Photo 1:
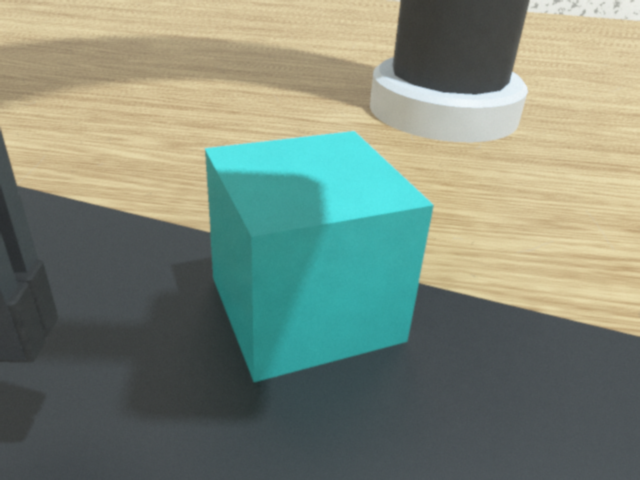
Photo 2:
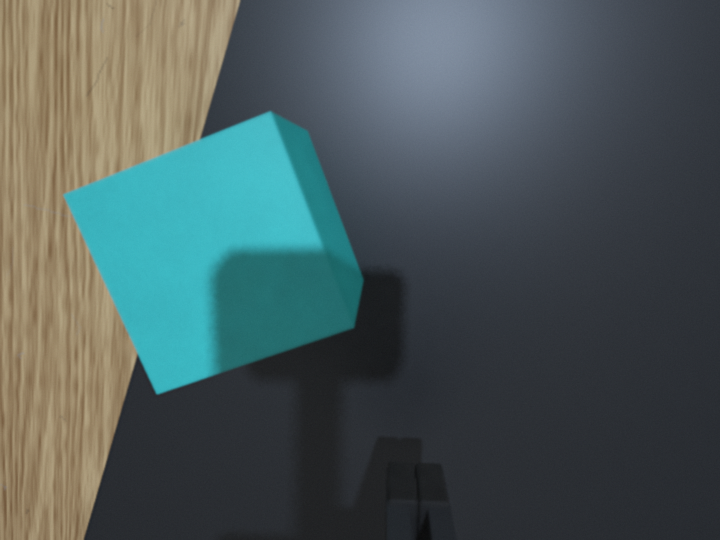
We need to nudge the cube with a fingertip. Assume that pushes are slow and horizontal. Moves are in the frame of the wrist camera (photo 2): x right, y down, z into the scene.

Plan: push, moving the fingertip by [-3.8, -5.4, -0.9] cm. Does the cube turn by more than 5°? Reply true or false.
false

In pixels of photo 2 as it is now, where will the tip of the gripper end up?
[270, 305]

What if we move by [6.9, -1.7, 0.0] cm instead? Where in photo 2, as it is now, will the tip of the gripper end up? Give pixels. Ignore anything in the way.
[662, 434]

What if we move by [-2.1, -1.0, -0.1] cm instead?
[339, 461]

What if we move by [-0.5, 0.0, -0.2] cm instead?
[394, 500]

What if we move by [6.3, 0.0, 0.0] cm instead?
[641, 496]
